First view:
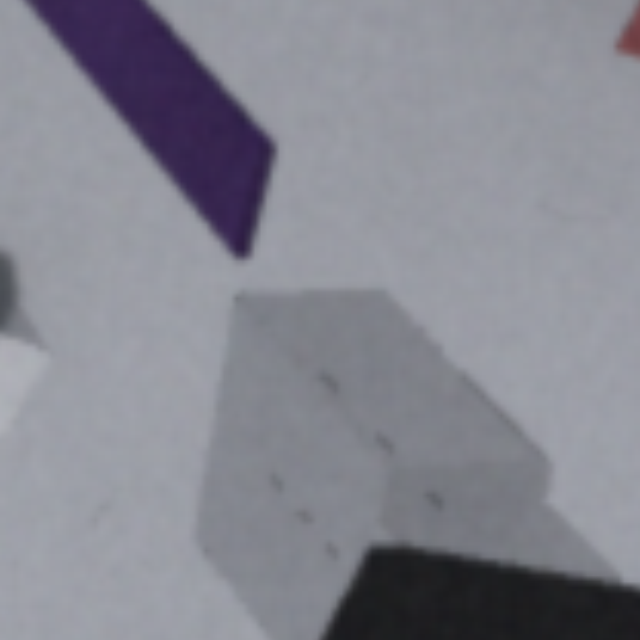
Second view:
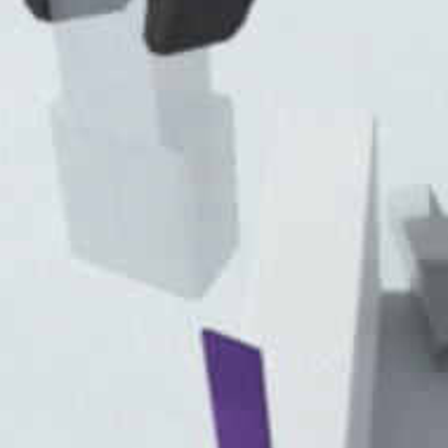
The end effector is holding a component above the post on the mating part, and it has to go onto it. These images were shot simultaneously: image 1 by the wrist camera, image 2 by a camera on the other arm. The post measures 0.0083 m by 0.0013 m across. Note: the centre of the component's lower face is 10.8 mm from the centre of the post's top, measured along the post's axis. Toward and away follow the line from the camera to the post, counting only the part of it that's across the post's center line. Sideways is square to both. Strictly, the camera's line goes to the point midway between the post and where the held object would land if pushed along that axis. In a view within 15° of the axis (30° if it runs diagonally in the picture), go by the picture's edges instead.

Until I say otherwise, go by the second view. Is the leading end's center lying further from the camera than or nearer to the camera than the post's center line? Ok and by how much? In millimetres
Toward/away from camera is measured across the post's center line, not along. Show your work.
The second view: leading end at (155, 250), post at (231, 341)
The first view: leading end at (288, 416), post at (254, 201)
Let g be the gap along the axis, d the offset away from the second view's camera, and s the offset to the right in the second view
s ≈ -7.2 mm
In the second view it looks 11.3 mm out along the axis: 0.67 g + 0.74 d + 0.03 s = 11.3
In the first view it looks -6.9 mm across the axis (right is positive): -0.98 d + 0.18 s = -6.9
Solving: g = 10.9 mm, d = 5.7 mm
So: Further, 5.7 mm
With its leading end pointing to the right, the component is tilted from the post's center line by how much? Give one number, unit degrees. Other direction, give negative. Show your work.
Leading end at (155, 250)
30 mm back along its center line: (133, 41)
If it were straight, that would be at (120, 39)
The difference has a component of 12.6 px to the right
At about 9.9 px/mm, that's 12.6 / 9.9 = 1.3 mm
Its rear end leans asin(1.3 / 30) = 2° that way, so its leading end points to the left
So: -2
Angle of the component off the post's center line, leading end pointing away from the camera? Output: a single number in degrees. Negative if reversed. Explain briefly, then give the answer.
If it were straight, the component would be seen about 46° from end-on
It's seen about 45° from end-on
Its rear end leans 46 - 45 = 1° nearer to the camera, so its leading end points further from the camera
So: +1
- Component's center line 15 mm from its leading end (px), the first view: (392, 537)
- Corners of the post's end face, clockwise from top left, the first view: (259, 141), (279, 142), (249, 259), (230, 258)
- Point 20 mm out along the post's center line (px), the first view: (388, 358)
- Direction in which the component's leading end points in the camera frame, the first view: [-0.45, -0.49, 0.75]
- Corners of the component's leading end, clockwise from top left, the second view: (115, 201), (242, 245), (199, 304), (68, 256)
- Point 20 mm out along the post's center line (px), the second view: (215, 216)
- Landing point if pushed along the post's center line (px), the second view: (166, 315)
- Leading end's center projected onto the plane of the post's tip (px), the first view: (221, 330)
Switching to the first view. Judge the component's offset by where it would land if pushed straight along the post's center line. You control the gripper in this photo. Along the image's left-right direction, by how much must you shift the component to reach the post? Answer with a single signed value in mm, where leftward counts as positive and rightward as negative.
-6.7 mm
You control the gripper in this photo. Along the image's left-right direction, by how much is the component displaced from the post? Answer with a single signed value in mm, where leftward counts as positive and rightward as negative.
+6.7 mm
